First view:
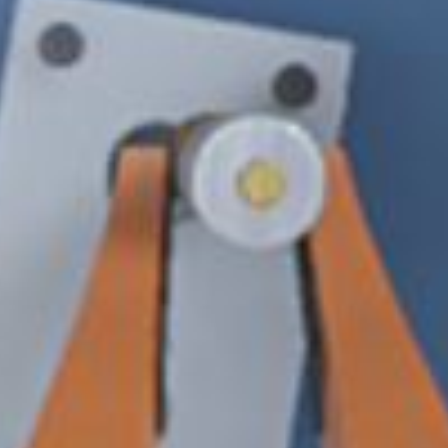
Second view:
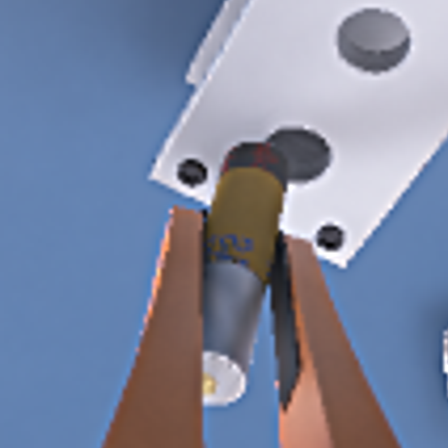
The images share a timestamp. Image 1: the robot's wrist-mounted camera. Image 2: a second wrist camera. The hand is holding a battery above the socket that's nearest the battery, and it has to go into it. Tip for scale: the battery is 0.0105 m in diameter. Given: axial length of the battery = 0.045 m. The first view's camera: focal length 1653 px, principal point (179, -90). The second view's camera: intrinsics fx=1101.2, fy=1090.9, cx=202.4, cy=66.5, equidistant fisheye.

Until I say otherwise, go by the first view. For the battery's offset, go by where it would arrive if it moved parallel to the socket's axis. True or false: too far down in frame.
False

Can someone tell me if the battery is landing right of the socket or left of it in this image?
It's landing right of it.
